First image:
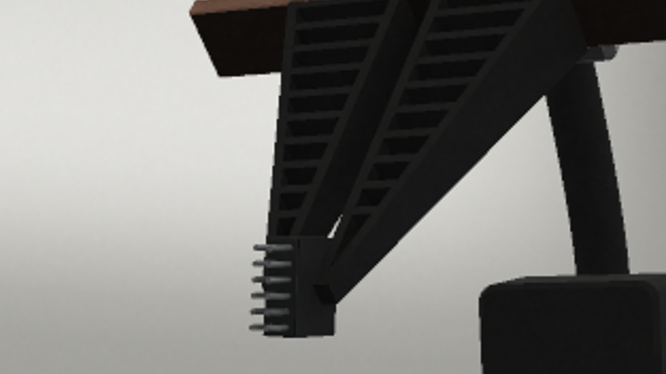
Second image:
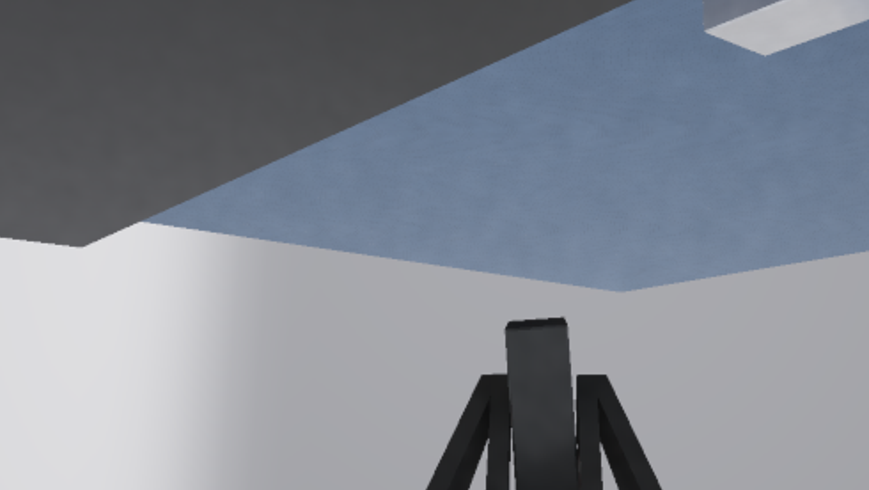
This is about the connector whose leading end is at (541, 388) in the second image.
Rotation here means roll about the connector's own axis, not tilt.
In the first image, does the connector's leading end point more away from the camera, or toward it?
toward
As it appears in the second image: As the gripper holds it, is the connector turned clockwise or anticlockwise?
anticlockwise
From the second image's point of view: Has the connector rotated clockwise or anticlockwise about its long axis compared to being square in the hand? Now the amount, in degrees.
4° anticlockwise
